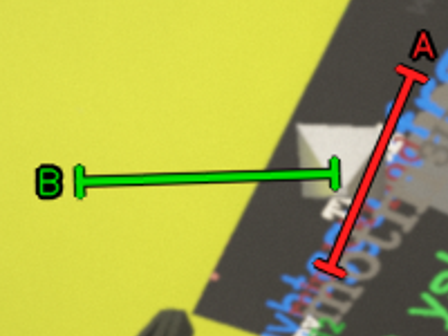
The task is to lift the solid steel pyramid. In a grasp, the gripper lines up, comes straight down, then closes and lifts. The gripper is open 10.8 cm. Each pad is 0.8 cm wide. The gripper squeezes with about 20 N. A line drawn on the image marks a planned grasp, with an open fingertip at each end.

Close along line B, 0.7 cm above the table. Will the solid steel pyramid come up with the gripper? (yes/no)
no
